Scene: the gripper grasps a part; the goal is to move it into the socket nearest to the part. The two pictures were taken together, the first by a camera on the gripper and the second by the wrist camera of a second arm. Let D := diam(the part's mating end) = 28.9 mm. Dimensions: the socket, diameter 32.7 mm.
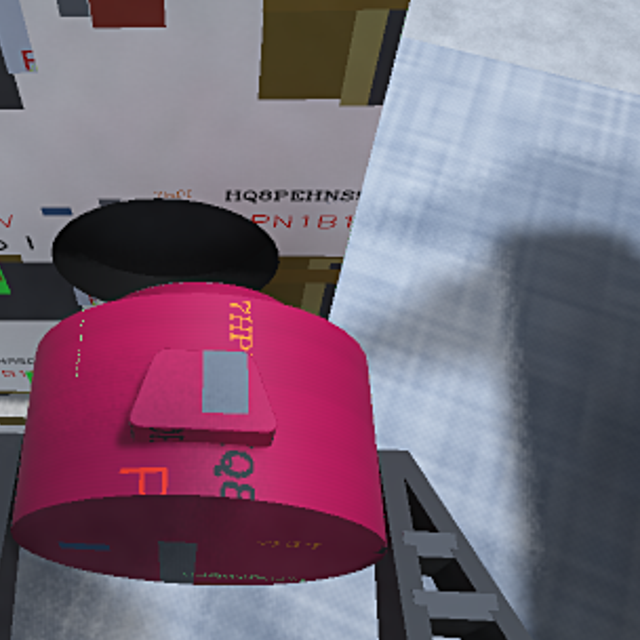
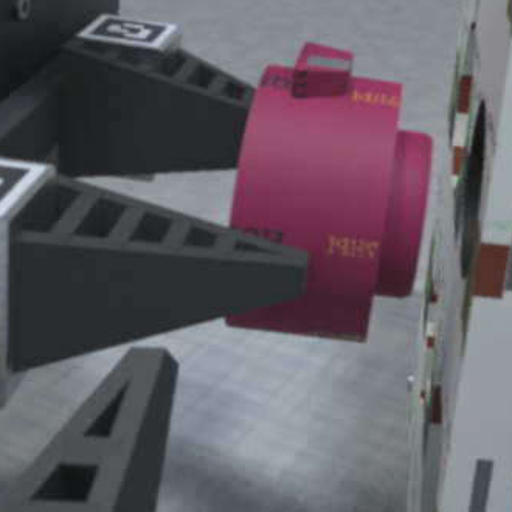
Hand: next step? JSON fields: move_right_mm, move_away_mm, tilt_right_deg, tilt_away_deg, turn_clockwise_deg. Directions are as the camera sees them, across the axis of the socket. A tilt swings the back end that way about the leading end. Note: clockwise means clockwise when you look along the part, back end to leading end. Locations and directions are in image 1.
{"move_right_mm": -5.3, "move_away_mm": -3.9, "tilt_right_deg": 0, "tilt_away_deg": 1, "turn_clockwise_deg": 0}
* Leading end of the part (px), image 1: x=199, y=330
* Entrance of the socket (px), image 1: x=164, y=262
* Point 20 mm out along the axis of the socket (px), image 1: x=159, y=394
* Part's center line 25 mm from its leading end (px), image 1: x=196, y=511
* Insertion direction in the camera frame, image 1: [0.05, -0.84, 0.55]
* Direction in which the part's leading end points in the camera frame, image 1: [0.06, -0.82, 0.56]
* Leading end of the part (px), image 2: x=421, y=215
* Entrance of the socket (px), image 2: x=472, y=188
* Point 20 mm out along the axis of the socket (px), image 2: x=361, y=176
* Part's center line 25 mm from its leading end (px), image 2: x=277, y=197
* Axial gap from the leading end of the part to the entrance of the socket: 0.0087 m
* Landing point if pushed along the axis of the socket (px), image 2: x=470, y=221
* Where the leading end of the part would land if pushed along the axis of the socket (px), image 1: x=200, y=276
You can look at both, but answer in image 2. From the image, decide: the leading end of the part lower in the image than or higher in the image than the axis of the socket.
Lower
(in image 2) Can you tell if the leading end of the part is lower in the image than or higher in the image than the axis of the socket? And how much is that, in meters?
Lower, 0.0058 m
